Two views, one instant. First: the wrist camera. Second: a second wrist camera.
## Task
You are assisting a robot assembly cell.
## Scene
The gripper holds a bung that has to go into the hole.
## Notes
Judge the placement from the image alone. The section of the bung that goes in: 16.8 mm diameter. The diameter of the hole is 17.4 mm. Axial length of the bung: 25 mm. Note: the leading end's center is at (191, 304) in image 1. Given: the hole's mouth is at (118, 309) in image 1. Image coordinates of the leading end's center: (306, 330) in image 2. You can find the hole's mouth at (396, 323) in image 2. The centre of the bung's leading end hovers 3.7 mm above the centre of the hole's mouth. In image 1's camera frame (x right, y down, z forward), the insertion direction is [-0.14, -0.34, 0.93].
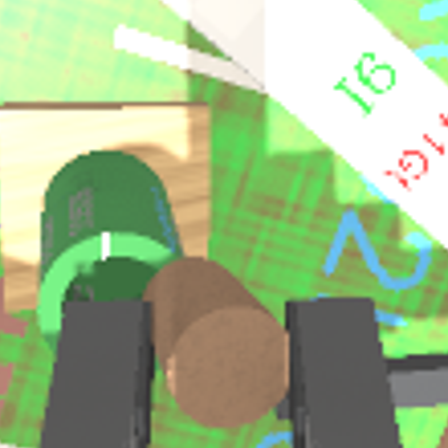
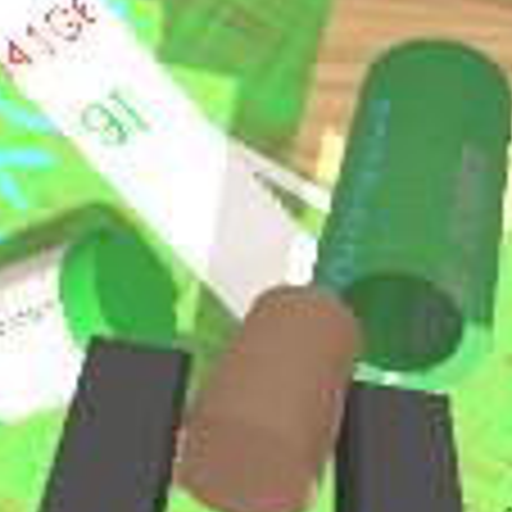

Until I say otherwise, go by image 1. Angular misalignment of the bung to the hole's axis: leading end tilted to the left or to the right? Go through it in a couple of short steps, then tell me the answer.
Leading end at (191, 304)
20 mm back along its center line: (223, 353)
If it were straight, that would be at (205, 355)
The difference has a component of 17.6 px to the right
At about 7.22 px/mm, that's 17.6 / 7.22 = 2.4 mm
Its rear end leans asin(2.4 / 20) = 7° that way, so its leading end points to the left
So: left
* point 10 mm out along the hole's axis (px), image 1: (121, 333)
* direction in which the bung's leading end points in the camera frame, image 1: [-0.26, -0.33, 0.91]
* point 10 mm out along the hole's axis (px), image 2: (386, 377)
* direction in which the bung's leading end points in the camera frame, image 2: [0.29, -0.55, 0.79]
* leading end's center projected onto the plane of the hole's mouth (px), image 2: (311, 311)
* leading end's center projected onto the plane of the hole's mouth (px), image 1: (188, 295)
